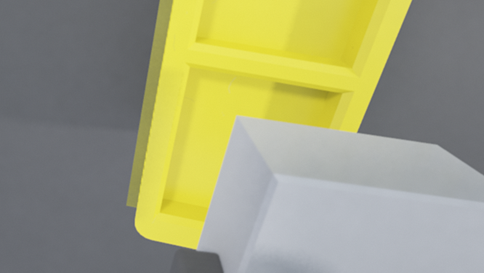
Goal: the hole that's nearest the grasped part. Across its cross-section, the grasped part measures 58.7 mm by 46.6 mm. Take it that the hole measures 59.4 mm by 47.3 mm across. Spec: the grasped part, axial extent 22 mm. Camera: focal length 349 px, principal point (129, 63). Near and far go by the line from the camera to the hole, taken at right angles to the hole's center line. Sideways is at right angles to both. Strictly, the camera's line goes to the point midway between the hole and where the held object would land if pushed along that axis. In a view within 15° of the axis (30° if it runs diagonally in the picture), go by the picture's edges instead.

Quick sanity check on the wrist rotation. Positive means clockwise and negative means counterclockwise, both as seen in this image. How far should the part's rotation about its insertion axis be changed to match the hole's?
-2°

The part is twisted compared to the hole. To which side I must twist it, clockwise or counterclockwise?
Counterclockwise

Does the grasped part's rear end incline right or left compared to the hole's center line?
Right

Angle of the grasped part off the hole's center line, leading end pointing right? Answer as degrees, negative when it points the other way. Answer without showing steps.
-7

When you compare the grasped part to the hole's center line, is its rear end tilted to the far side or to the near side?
Far side

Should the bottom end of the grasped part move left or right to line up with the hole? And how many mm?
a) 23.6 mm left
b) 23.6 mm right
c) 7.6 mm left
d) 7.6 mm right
c

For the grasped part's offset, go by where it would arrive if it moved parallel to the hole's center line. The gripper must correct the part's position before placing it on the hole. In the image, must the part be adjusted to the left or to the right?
To the left
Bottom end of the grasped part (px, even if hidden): (294, 230)
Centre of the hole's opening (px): (242, 162)
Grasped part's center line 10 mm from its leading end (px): (314, 265)
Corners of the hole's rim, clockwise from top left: (189, 69), (345, 96), (288, 243), (159, 216)
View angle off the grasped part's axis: 50°
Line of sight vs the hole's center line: 36°
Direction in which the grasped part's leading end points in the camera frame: [-0.01, -0.33, 0.94]
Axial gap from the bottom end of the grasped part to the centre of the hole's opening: 30.8 mm
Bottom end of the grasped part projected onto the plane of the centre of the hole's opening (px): (266, 158)
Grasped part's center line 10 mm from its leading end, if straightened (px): (308, 265)
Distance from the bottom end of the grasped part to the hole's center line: 7.6 mm
